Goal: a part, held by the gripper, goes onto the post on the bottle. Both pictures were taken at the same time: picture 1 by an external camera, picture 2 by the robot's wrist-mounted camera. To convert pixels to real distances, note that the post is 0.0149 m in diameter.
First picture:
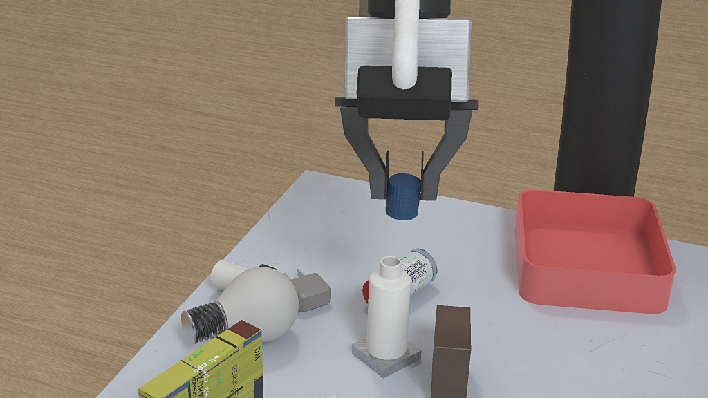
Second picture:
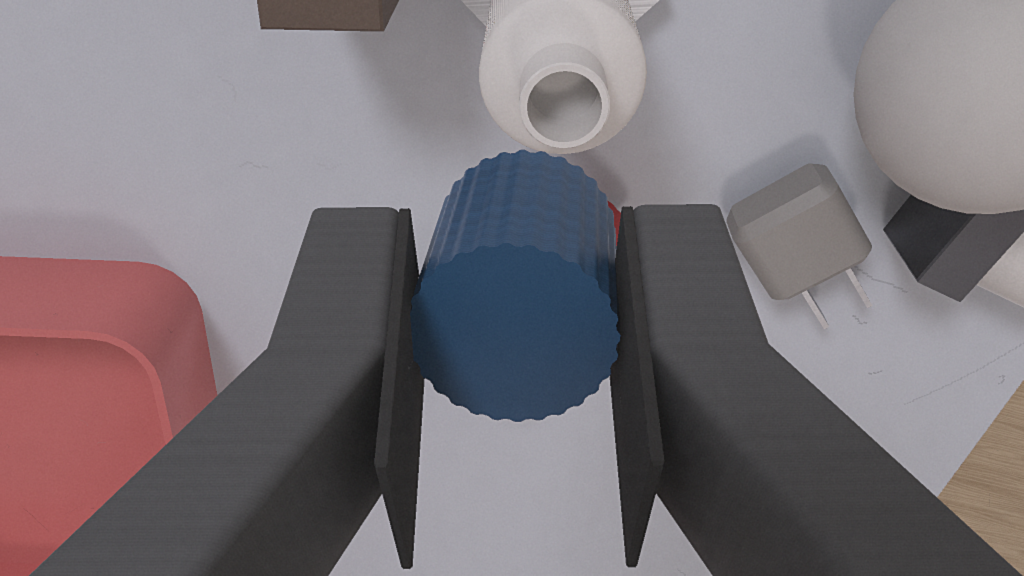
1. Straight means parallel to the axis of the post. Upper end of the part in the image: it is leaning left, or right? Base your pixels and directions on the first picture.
right
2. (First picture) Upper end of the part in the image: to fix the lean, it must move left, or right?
left
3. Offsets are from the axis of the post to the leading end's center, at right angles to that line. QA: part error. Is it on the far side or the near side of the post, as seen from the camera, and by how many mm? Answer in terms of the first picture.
Far side, 1.1 mm
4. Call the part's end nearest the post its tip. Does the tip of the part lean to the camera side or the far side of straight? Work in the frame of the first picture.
It leans to the far side, by 2°.
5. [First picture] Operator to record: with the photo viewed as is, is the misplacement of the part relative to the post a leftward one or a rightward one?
Rightward
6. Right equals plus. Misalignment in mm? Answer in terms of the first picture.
5.6 mm
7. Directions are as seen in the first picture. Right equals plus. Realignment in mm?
-5.6 mm
